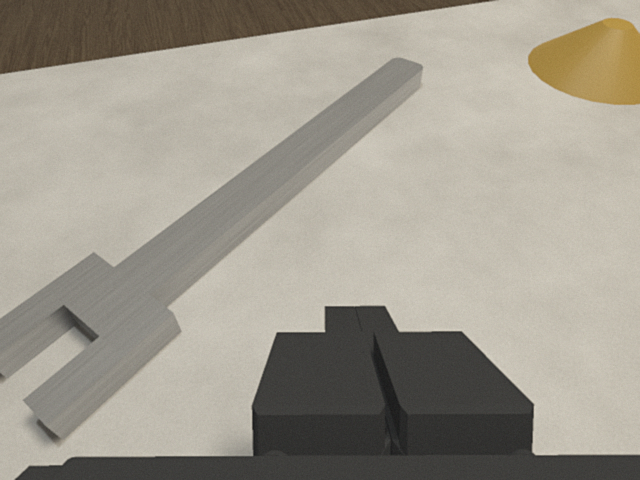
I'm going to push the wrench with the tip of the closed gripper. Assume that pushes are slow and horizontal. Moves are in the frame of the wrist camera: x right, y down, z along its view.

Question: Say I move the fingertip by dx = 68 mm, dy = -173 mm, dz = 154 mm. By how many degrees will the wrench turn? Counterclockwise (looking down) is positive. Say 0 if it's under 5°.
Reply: 0
